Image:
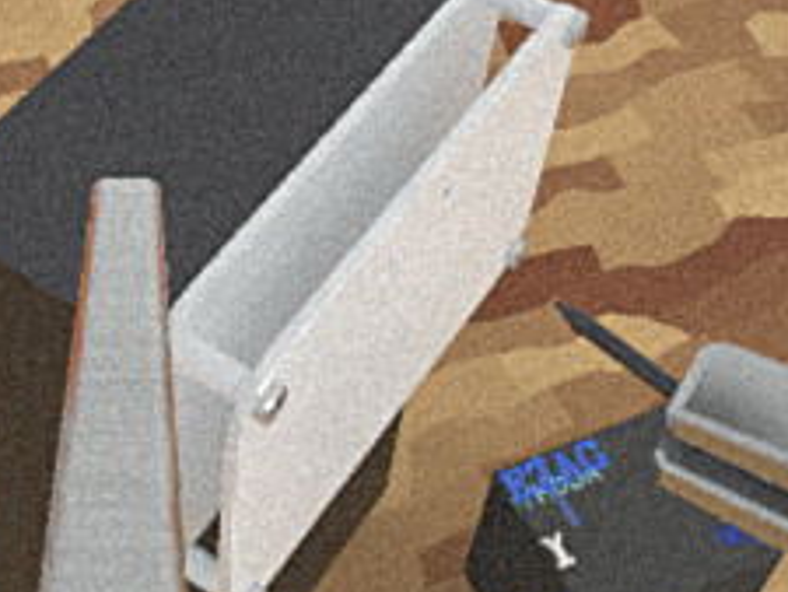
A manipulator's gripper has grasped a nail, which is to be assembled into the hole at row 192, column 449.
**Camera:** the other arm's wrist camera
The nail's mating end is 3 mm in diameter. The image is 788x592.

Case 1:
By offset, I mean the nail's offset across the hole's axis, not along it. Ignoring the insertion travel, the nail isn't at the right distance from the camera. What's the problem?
It's too close to the camera.
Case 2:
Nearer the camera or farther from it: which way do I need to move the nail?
Farther from it.
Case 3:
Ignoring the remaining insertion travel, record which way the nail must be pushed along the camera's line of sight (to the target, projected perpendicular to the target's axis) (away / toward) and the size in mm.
Away, 11.4 mm
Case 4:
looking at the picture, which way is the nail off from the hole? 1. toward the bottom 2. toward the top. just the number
1
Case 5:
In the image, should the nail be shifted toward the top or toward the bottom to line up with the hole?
Toward the top
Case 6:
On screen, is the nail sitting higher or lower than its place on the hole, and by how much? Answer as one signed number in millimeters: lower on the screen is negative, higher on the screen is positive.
-6.8 mm
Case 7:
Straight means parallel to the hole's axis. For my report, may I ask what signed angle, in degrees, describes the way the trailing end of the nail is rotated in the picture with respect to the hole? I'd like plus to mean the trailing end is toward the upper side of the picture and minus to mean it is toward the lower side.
-8°
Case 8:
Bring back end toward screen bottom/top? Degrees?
Toward screen top, 8°
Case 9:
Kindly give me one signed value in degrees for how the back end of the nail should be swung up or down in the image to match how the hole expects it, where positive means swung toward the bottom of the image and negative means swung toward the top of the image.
-8°
